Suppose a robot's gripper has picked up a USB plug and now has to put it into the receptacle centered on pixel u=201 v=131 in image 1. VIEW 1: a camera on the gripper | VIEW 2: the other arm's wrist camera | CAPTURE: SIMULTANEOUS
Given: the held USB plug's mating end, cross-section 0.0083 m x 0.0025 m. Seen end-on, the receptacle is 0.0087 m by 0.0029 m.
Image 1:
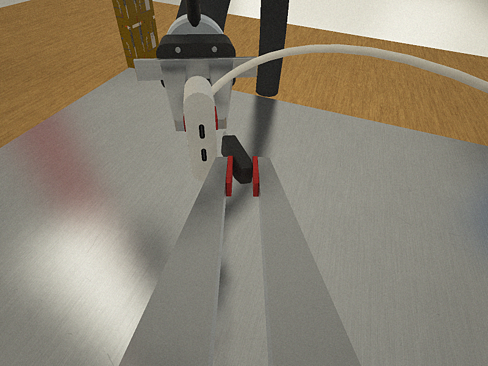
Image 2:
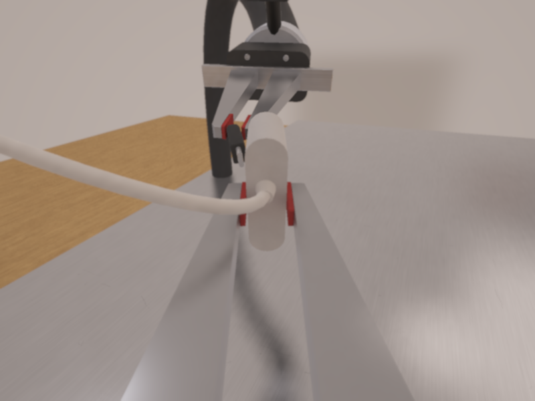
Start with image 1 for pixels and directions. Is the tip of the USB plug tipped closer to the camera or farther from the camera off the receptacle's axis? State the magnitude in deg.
1° closer
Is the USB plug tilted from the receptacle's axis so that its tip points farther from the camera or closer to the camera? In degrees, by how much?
1° closer
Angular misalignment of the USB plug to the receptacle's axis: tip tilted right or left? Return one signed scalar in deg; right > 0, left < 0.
-10
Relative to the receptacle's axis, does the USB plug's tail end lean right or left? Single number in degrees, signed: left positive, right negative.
-10
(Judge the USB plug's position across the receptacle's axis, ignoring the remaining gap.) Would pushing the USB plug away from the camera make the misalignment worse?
Yes
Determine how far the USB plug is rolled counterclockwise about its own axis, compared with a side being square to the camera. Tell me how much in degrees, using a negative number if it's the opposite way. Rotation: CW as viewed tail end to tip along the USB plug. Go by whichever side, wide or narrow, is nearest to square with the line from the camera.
-32
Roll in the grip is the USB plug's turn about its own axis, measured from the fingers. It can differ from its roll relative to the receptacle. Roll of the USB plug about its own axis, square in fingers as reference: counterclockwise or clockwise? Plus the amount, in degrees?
7° clockwise
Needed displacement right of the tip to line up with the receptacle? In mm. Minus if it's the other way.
-11.9
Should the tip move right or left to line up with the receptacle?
Left
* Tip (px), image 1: (224, 138)
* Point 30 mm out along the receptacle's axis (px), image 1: (203, 161)
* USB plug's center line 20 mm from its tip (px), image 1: (235, 156)
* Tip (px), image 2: (240, 160)
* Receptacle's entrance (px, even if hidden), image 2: (265, 156)
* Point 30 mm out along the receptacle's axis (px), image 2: (265, 131)
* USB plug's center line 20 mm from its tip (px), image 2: (236, 143)
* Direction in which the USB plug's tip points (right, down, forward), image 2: [0.19, 0.56, -0.80]
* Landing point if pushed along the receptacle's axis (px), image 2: (240, 163)
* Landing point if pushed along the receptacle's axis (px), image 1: (224, 135)
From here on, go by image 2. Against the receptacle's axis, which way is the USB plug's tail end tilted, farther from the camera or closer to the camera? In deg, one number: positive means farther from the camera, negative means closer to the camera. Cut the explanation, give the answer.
1
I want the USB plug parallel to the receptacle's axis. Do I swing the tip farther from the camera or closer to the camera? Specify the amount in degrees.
1° farther
